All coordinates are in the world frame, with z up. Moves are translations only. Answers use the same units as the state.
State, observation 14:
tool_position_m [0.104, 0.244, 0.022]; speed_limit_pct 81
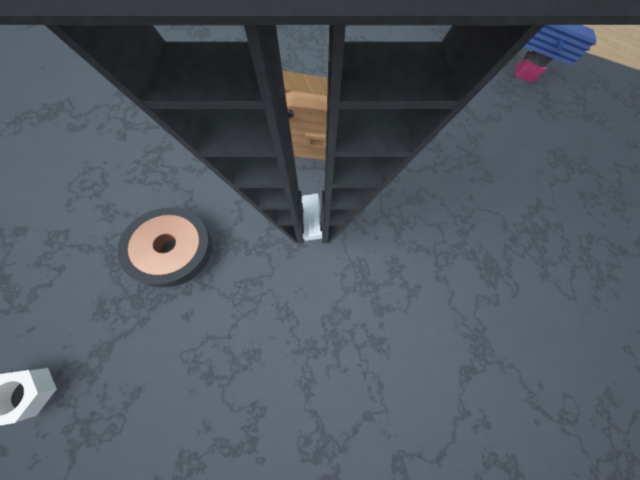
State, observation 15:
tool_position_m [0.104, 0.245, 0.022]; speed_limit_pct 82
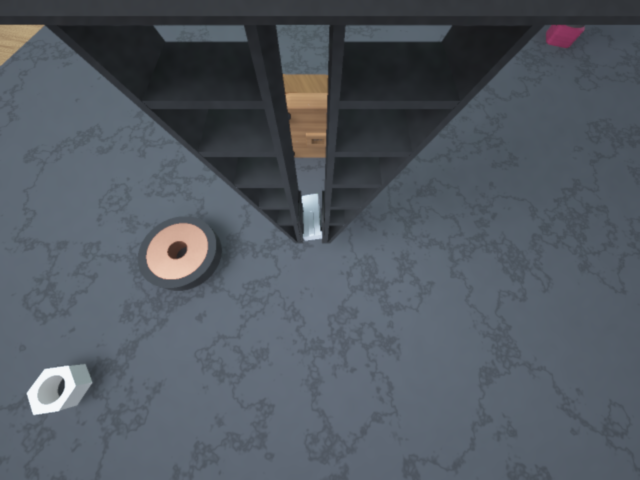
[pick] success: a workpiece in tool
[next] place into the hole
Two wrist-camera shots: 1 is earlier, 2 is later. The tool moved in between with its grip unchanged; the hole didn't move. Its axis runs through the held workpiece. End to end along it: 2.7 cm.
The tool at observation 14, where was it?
[0.104, 0.244, 0.022]
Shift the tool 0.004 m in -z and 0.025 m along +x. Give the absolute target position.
[0.129, 0.245, 0.018]
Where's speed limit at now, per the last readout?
82%
